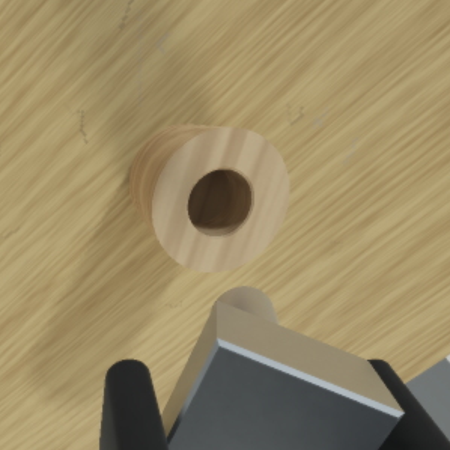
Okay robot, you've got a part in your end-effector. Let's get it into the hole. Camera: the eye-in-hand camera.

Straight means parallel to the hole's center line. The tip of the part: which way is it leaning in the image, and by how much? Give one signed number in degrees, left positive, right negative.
-12°
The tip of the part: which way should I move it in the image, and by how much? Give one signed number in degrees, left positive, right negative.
12°
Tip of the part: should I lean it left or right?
Left.
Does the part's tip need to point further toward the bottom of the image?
No
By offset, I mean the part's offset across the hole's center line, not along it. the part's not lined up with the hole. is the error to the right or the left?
to the right
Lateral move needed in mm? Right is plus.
-3.2 mm
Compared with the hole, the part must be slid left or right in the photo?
Left
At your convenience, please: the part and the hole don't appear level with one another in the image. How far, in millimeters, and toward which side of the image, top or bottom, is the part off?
Toward the bottom, 18.1 mm
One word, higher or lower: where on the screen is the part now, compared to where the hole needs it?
lower
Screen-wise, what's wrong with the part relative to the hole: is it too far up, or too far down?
It's too far down on the screen.
